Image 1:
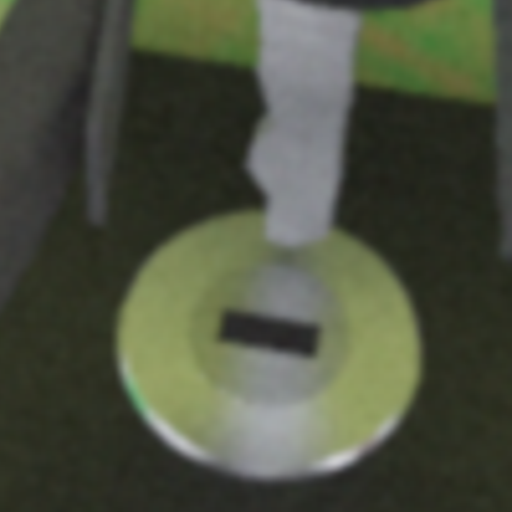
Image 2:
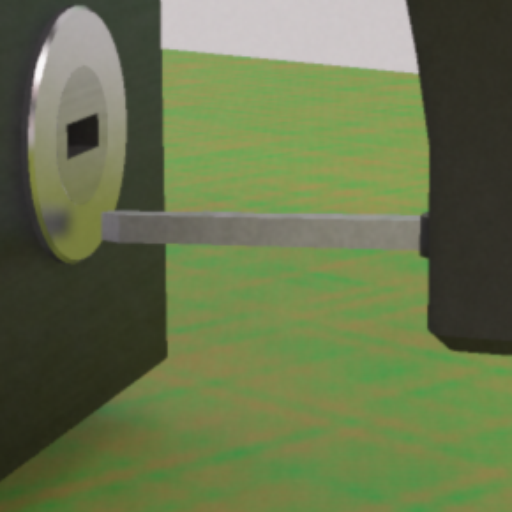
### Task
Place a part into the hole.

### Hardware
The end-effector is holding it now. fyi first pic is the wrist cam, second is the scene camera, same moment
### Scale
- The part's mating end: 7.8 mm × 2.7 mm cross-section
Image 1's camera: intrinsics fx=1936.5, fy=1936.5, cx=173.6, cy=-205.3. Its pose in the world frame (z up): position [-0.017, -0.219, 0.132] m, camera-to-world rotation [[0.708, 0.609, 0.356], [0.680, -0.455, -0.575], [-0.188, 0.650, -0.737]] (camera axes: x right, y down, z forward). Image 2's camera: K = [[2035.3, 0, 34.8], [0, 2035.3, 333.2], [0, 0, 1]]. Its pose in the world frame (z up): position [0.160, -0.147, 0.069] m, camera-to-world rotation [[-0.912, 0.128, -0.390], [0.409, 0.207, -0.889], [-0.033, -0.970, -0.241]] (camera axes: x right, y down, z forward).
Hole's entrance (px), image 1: (269, 333)
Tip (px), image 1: (284, 231)
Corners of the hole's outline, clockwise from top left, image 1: (223, 307), (322, 324), (316, 360), (216, 342)
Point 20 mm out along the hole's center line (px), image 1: (282, 188)
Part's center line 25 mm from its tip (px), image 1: (304, 47)
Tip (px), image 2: (105, 225)
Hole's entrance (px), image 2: (82, 135)
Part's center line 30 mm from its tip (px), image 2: (401, 231)
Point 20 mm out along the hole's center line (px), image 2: (277, 141)
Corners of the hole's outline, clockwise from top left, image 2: (65, 124), (97, 112), (98, 146), (66, 159)
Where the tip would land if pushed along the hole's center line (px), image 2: (85, 224)
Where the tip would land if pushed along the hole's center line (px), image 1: (283, 245)

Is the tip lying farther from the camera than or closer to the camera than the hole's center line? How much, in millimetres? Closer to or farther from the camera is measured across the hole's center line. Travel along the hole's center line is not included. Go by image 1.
Farther, 9 mm

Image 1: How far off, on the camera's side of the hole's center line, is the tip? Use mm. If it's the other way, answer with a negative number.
-9

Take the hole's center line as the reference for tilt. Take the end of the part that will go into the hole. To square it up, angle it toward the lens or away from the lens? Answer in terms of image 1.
Toward the lens

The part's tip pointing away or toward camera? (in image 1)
away
